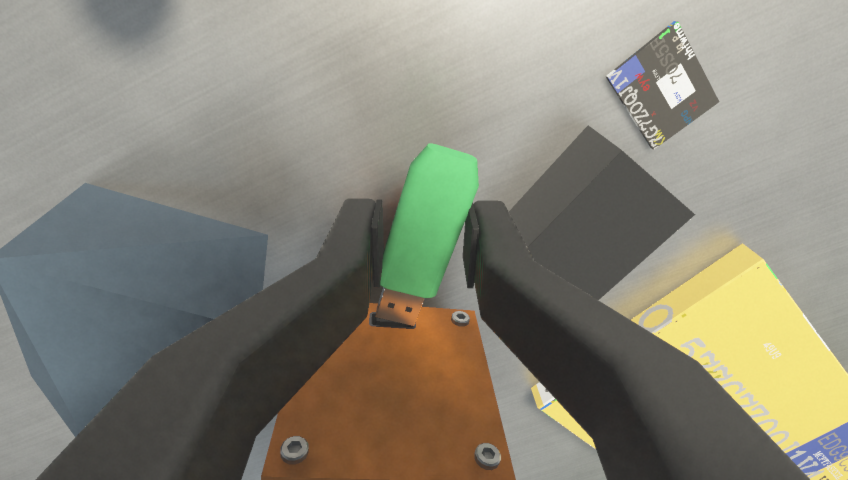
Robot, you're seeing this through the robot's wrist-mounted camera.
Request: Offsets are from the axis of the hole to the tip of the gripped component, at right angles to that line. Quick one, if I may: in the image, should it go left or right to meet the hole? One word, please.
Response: left
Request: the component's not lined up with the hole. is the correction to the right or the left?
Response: to the left
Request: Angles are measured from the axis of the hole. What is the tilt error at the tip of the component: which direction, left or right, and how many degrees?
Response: Left, 9°
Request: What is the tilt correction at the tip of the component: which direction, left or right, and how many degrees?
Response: Right, 9°
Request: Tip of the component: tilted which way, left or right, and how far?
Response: 9° to the left
